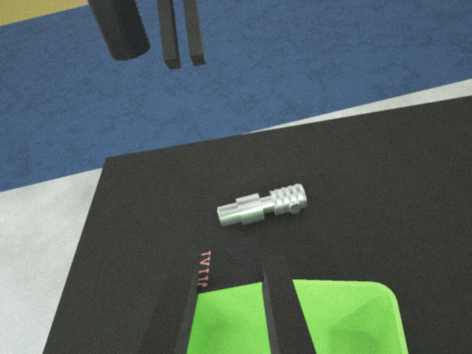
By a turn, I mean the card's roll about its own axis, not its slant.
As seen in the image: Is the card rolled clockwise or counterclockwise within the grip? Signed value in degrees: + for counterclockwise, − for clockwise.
12
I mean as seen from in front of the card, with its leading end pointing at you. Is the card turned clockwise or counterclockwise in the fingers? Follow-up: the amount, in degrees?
clockwise, 12 deg
